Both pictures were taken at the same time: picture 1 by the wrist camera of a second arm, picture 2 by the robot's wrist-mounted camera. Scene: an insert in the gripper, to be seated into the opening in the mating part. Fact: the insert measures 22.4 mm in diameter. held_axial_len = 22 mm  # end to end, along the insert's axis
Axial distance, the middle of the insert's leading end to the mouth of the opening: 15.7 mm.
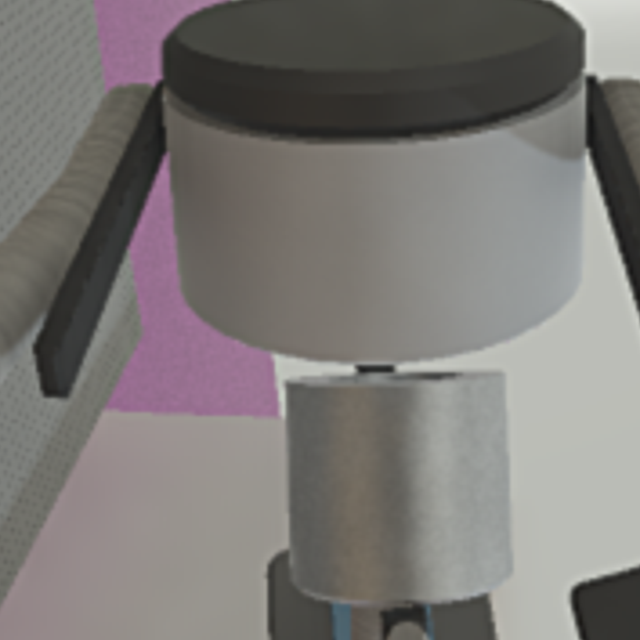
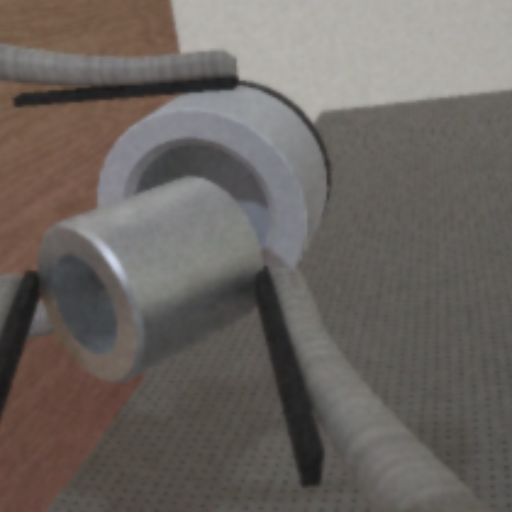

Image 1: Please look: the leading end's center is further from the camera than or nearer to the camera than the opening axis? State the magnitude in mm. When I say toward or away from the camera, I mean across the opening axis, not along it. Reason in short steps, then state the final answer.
Image 1: leading end at (395, 377), opening at (380, 270)
Image 2: leading end at (205, 251), opening at (197, 216)
Let g be the gap along the axis, d the offset away from image 1's camera, and s the offset to the right in image 1
s ≈ 1.0 mm
In image 1 it looks 11.4 mm out along the axis: 0.91 g - 0.42 d = 11.4
In image 2 it looks 4.3 mm across the axis (right is positive): 0.73 d - 0.69 s = 4.3
Solving: g = 15.7 mm, d = 6.8 mm
Answer: 6.8 mm further
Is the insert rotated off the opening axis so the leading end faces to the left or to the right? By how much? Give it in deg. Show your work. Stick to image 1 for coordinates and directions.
Leading end at (395, 377)
20 mm back along its center line: (401, 563)
If it were straight, that would be at (399, 527)
The difference has a component of 0.2 px to the right
At about 9.58 px/mm, that's 0.2 / 9.58 = 0.0 mm
Its rear end leans asin(0.0 / 20) = 0° that way
Answer: 0 deg
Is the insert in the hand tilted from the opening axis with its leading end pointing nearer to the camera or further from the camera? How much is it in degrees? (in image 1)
27 deg further
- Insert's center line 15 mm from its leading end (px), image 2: (125, 287)
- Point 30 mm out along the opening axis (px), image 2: (122, 296)
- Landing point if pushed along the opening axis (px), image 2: (236, 212)
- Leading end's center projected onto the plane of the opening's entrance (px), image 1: (390, 240)
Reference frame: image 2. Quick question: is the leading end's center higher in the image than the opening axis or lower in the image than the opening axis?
Higher
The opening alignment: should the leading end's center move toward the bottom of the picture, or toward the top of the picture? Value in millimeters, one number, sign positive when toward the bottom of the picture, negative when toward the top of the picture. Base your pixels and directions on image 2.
1.8
